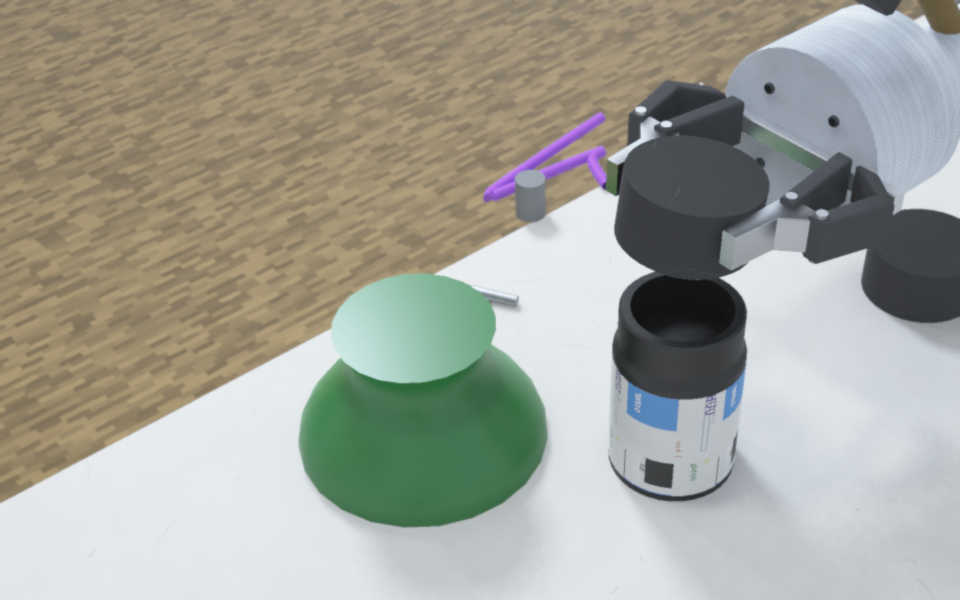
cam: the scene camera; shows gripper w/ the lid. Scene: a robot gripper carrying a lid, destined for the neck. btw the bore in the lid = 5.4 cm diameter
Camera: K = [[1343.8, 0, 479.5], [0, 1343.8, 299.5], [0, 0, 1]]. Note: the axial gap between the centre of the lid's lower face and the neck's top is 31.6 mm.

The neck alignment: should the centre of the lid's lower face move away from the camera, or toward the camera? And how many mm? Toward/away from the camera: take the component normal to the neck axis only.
toward, 6.6 mm
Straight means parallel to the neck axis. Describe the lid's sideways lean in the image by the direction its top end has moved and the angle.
Right, 6°
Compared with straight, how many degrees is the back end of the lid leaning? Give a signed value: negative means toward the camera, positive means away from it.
+2°
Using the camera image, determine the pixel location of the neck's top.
(682, 306)
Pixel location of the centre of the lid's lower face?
(683, 236)
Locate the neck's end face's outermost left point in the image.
(621, 301)
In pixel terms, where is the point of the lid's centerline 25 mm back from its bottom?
(694, 185)
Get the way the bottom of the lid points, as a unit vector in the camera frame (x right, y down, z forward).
[-0.07, 0.78, 0.63]
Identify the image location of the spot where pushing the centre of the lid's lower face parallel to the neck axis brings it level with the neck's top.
(679, 296)
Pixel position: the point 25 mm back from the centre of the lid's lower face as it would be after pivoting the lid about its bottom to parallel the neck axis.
(687, 185)
